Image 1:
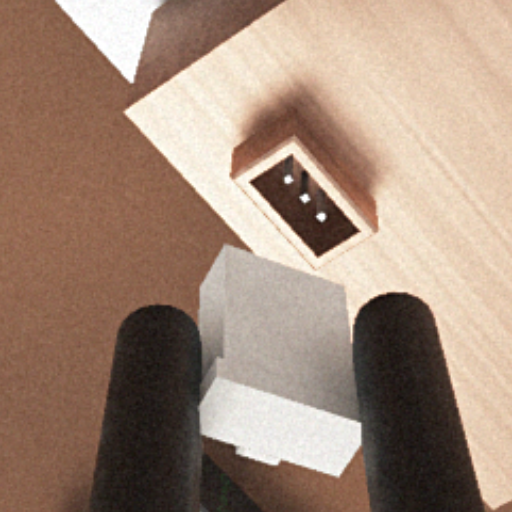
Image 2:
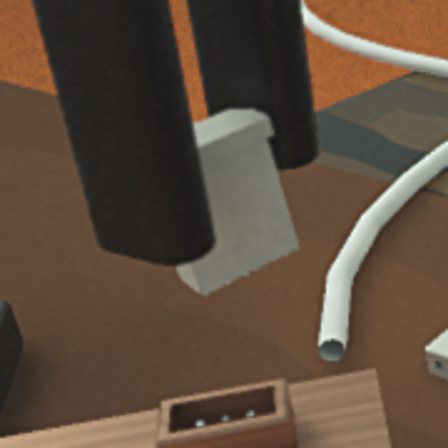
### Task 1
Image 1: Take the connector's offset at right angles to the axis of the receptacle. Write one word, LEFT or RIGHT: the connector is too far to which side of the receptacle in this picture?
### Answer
LEFT

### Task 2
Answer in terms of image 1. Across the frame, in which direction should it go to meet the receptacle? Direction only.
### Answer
right

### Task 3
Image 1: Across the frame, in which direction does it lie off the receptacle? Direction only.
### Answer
left

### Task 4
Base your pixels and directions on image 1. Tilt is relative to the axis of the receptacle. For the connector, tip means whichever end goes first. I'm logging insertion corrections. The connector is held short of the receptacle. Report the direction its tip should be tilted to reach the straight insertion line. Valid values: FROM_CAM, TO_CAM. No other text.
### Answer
FROM_CAM

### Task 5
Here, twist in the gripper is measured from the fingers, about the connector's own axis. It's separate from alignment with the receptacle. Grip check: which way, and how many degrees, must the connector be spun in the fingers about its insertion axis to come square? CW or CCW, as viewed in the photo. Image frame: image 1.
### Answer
CCW 28°

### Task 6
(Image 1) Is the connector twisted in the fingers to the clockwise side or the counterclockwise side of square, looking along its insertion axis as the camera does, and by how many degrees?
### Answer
the clockwise side, 28 degrees

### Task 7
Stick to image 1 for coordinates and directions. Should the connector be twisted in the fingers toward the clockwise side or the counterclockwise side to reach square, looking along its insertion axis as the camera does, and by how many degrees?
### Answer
the counterclockwise side, 28 degrees

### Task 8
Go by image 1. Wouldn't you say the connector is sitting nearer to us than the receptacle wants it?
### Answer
Yes

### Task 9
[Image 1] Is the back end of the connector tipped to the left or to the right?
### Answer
right

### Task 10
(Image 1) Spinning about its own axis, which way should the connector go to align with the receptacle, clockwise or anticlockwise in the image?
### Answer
It should go clockwise.

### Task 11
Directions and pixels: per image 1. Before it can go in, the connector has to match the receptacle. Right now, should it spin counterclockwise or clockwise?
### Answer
clockwise
